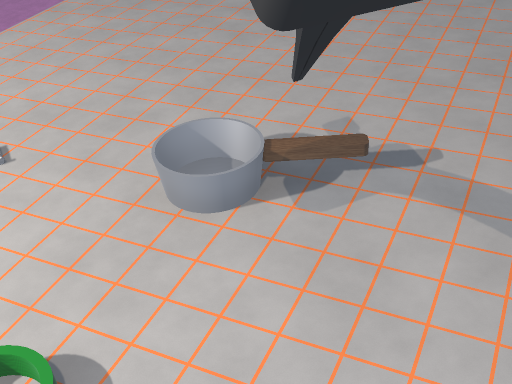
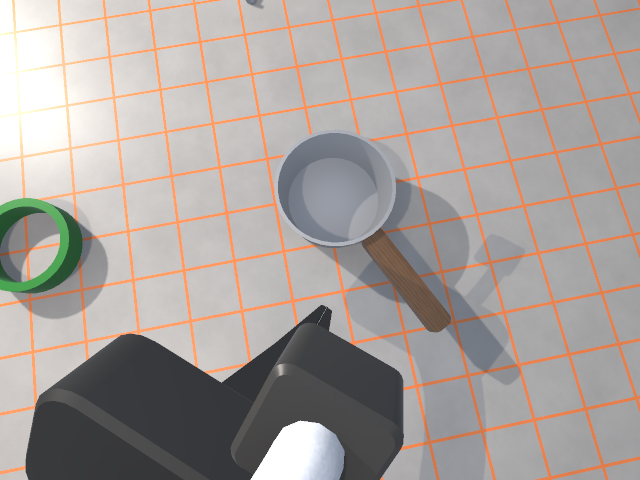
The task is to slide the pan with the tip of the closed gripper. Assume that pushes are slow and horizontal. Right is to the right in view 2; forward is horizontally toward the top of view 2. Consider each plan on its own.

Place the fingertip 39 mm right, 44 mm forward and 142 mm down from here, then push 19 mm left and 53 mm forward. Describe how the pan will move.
It slides along with almost no turn.

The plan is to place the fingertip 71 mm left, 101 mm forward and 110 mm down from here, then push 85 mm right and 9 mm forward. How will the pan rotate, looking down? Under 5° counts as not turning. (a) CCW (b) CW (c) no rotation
c

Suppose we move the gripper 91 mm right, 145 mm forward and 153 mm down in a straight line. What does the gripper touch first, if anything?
The pan
